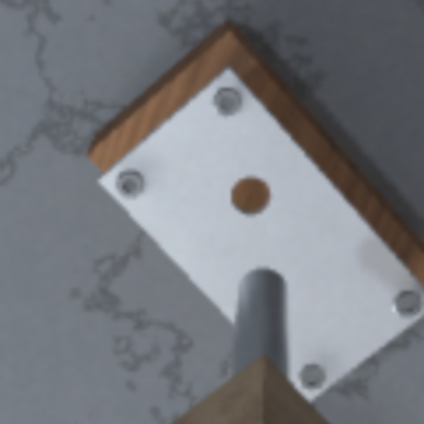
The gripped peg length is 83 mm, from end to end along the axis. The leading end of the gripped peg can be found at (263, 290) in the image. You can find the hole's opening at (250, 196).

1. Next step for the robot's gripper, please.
Swing the gripped peg's rear end 4 deg to the right, pivoting on its tip. Move the gripped peg 2.8 mm away from the viewer. Then slide it straight in.
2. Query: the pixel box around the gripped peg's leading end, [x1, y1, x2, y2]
[241, 269, 285, 310]
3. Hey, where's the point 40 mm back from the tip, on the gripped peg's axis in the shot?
(258, 392)
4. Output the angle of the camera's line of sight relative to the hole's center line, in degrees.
18 deg
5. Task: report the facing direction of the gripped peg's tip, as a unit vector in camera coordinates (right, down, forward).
[0.08, -0.31, 0.95]
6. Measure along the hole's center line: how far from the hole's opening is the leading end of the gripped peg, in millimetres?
Unclear from this far: probably 57 to 85 mm. A closer look would help.
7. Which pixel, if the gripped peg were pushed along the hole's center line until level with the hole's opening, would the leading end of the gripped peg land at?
(251, 185)
